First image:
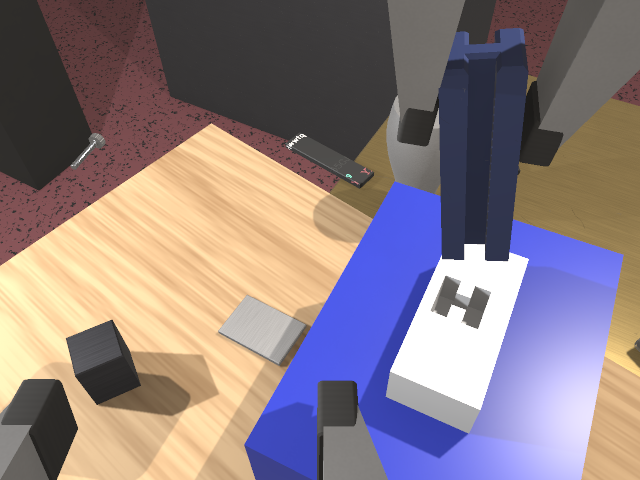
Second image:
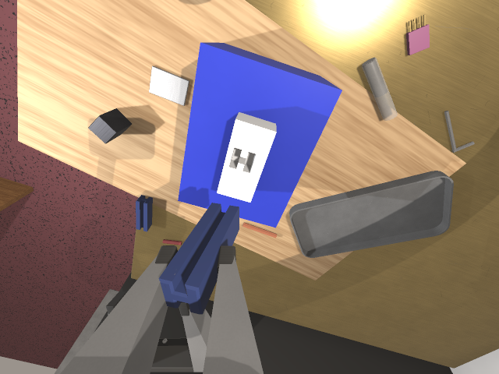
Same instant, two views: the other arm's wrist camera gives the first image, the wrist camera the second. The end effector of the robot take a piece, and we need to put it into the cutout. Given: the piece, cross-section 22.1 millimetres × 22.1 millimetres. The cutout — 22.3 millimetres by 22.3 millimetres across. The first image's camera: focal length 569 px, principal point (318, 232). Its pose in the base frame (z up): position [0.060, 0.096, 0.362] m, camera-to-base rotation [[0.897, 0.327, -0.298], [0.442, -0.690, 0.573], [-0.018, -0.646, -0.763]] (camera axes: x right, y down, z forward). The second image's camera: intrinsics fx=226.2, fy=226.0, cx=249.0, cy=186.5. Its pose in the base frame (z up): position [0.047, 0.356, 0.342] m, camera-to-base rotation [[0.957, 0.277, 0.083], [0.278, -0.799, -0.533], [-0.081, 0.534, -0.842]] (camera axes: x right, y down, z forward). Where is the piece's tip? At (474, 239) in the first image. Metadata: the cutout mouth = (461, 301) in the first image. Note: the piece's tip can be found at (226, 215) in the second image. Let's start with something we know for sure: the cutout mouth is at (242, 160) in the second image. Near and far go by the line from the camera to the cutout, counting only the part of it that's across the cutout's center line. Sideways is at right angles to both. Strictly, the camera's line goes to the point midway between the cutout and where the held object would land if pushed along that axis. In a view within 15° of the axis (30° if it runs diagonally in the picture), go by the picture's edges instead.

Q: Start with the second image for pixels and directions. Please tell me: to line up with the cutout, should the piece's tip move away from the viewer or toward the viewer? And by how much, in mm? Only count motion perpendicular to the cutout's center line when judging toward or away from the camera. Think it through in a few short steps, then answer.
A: The second image: leading end at (226, 215), cutout at (242, 160)
The first image: leading end at (474, 239), cutout at (461, 301)
Let g be the gap along the axis, d the offset away from the second image's camera, and s the offset to the right in the second image
s ≈ -1.7 mm
In the second image it looks 45.3 mm out along the axis: 0.45 g + 0.89 d + 0.01 s = 45.3
In the first image it looks 22.6 mm out along the axis: 0.58 g - 0.82 d - 0.01 s = 22.6
Solving: g = 64.7 mm, d = 18.2 mm
=> Toward, 18.2 mm
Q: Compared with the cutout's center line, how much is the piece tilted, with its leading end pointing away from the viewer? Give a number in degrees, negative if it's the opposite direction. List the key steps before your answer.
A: If it were straight, the piece would be seen about 41° from end-on
It's seen about 41° from end-on
Its back end leans 41 - 41 = 0°
=> 0
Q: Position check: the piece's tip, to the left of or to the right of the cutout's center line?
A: Left
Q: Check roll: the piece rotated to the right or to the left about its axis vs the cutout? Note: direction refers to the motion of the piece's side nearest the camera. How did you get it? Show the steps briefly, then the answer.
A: Across its leading end, its midline runs from (214, 213) to (238, 217)
Matched to the cutout, that would run from (215, 210) to (237, 219)
So it's rolled about 16° to the left
=> Left
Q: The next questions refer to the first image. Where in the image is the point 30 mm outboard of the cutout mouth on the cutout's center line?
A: (473, 262)
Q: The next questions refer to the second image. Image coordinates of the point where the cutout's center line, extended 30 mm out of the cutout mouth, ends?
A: (238, 175)
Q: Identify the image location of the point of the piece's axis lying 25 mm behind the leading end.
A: (214, 236)
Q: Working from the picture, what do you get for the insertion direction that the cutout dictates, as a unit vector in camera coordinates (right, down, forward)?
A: [0.08, -0.53, 0.84]
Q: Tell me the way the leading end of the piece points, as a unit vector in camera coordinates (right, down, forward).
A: [0.24, -0.48, 0.85]
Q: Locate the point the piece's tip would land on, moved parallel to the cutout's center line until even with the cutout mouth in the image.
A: (236, 175)
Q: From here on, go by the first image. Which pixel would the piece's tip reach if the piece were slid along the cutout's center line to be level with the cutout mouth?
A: (446, 331)
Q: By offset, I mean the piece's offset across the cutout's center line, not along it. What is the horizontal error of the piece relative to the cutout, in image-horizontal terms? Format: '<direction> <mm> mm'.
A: left 2.1 mm
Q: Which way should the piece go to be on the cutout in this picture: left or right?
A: right
